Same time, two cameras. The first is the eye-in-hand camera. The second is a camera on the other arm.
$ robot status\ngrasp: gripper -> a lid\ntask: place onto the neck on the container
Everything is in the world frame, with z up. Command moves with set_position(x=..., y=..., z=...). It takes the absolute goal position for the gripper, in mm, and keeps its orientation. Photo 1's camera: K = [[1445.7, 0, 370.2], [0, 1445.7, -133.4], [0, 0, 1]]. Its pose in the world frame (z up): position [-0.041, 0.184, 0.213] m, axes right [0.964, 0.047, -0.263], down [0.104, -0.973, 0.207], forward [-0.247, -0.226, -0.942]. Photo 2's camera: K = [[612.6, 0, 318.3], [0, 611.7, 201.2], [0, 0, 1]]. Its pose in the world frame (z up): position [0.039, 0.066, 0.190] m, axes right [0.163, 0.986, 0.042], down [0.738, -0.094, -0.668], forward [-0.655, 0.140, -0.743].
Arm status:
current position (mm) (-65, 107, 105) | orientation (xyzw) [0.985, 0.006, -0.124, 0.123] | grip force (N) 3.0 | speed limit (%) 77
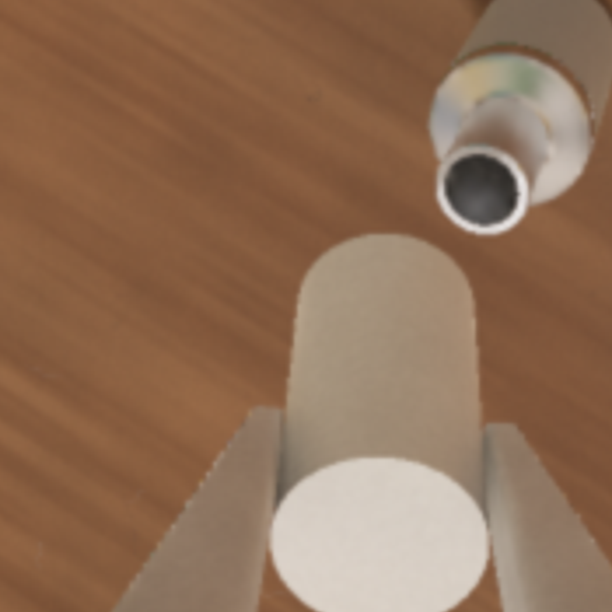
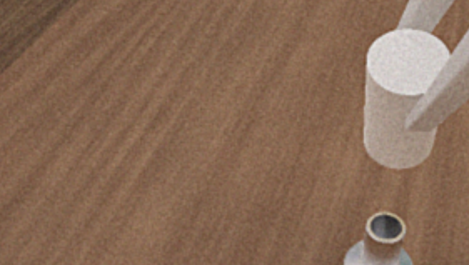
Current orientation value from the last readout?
[0.985, 0.006, -0.124, 0.123]
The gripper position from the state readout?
(-65, 107, 105)
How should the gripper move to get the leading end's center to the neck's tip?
set_position(x=-61, y=107, z=75)
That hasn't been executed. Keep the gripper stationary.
set_position(x=-65, y=107, z=105)
